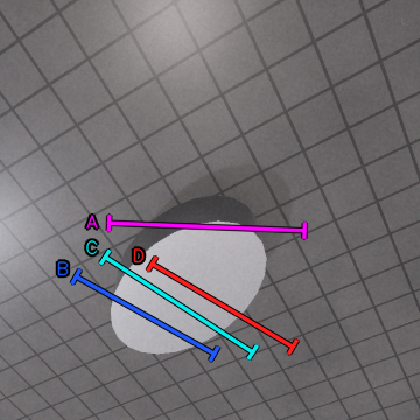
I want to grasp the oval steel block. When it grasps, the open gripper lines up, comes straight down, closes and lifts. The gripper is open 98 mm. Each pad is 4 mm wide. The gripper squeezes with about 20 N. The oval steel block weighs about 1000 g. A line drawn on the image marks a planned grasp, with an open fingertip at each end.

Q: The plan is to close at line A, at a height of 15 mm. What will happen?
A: It slips out as the fingers close.
